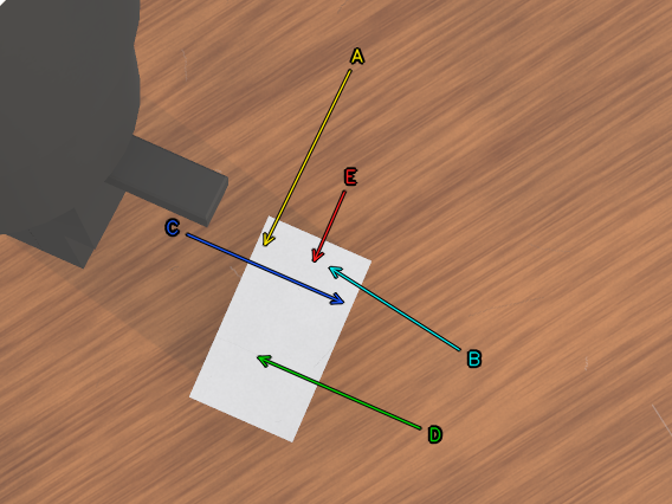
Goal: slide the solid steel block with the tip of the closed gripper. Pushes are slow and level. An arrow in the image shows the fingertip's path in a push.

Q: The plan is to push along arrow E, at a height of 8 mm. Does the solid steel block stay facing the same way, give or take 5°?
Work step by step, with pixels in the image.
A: The push goes from [344, 191] to [314, 260].
In the image, it goes mostly down.
The center of mass is at [284, 326].
The push's line passes through the center of mass.
Pushing down, through the center of mass, slides it with almost no turn.
Answer: Yes
